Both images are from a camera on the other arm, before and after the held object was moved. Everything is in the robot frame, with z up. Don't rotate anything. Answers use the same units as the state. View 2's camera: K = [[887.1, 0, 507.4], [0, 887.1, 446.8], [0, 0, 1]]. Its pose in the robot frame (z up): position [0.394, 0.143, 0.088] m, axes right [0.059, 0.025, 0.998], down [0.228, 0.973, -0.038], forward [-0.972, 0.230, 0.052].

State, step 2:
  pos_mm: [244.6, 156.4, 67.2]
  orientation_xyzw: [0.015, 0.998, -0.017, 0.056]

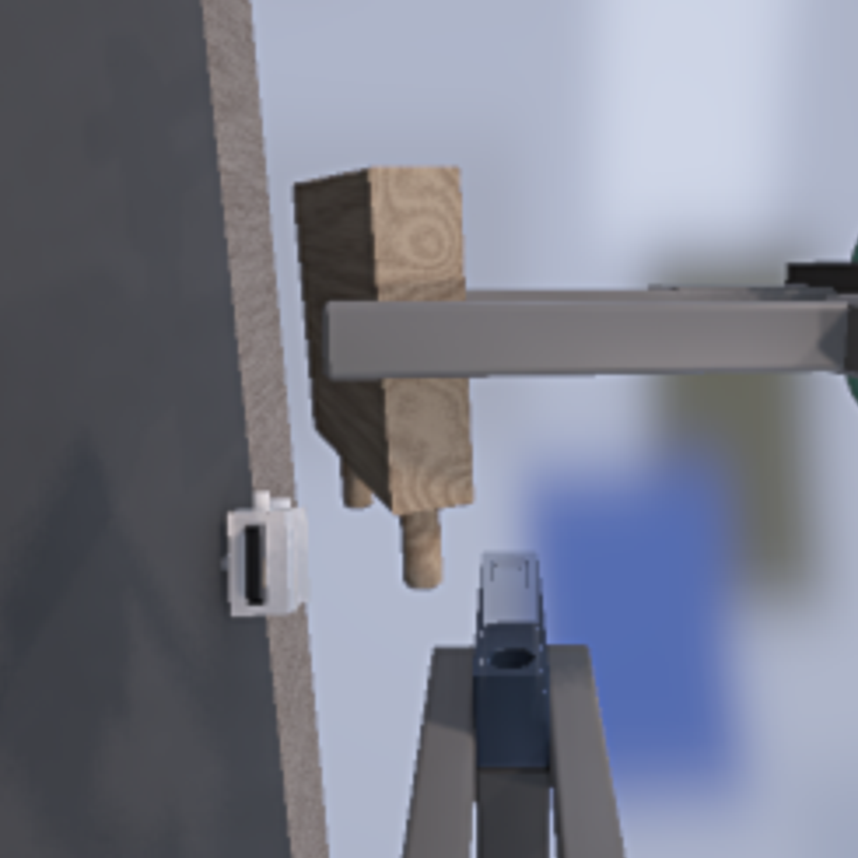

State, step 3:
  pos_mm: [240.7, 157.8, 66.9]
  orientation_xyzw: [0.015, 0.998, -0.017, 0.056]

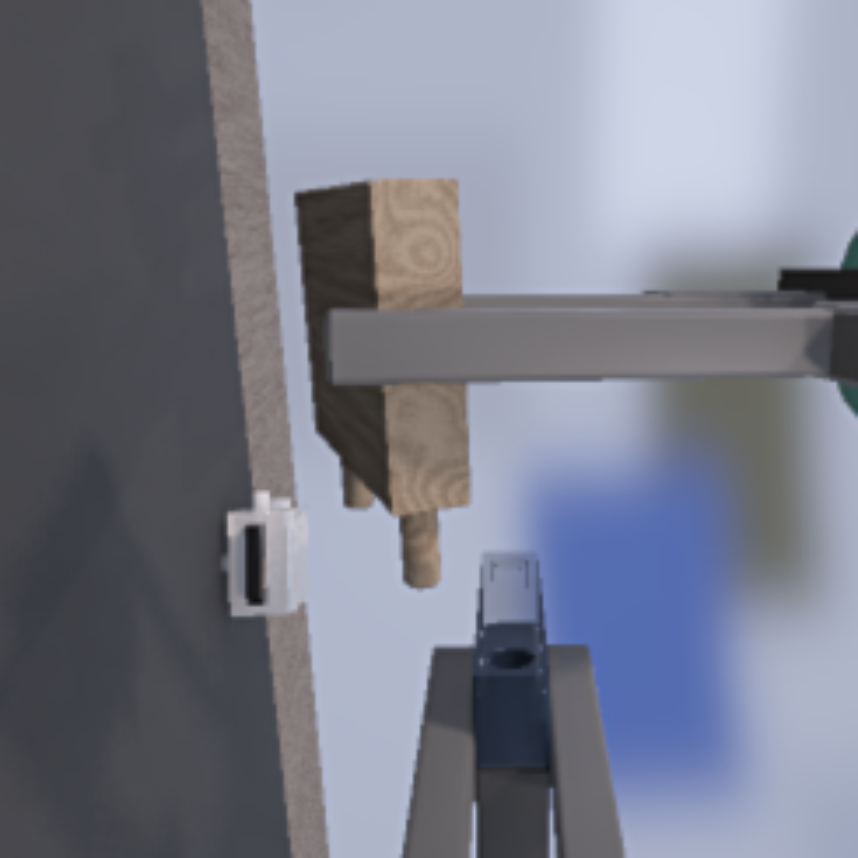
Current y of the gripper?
157.8 mm
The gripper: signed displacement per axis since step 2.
[-3.9, 1.4, -0.3]
